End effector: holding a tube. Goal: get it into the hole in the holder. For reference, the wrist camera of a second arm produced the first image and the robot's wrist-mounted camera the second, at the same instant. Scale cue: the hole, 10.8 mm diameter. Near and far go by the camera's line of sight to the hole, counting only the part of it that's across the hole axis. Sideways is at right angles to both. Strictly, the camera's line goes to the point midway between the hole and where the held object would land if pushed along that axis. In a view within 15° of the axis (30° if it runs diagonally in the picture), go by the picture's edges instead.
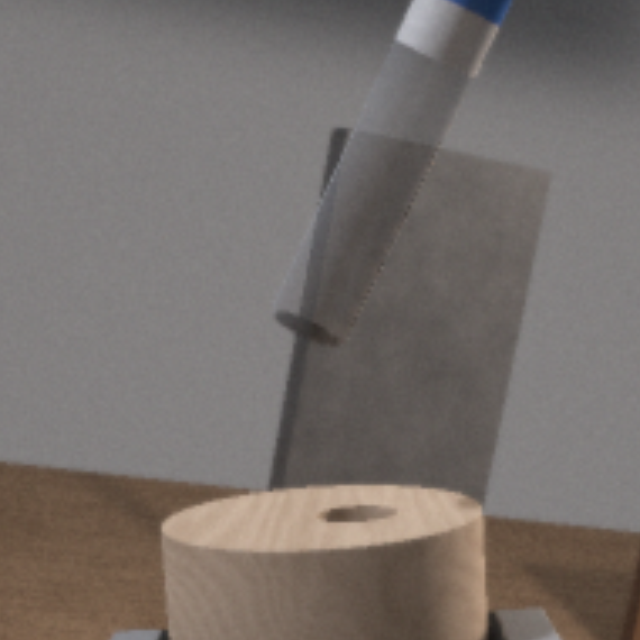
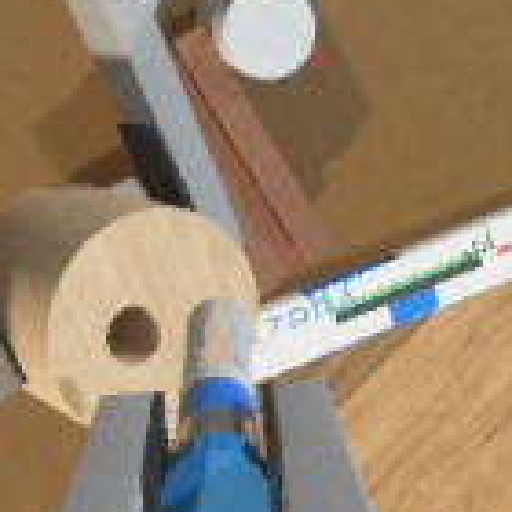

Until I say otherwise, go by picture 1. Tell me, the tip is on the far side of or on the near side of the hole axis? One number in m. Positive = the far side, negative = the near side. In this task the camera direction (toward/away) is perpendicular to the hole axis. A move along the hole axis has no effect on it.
-0.0044

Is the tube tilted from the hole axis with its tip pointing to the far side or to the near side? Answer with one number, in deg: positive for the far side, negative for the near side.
12.2

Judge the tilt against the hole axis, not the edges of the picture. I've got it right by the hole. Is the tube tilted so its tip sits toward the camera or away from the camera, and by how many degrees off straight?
Tip away from the camera, 12.2°

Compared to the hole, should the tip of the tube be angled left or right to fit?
Right.

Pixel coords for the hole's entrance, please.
[356, 513]

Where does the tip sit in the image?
[306, 328]

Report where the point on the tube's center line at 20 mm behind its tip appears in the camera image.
[376, 182]

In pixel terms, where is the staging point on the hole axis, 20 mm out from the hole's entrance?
[348, 361]

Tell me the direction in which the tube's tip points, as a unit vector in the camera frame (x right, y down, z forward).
[-0.43, 0.85, 0.30]

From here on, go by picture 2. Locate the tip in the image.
[217, 326]

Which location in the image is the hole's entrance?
[134, 335]

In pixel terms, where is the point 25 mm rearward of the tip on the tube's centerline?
[217, 373]

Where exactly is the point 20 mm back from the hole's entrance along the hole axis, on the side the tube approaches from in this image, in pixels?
[190, 359]

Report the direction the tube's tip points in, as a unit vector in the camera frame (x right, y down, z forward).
[-0.02, -0.18, 0.98]

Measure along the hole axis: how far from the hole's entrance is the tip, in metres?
0.0247 m

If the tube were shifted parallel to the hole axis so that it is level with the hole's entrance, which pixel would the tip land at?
[146, 299]

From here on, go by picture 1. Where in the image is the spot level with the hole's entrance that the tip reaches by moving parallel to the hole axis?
[318, 522]

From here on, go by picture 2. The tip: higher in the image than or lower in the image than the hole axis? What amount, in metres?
Higher, 0.0066 m

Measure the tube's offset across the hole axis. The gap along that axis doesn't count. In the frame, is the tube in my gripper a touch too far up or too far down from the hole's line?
up

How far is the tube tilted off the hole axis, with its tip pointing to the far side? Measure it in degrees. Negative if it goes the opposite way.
26.7
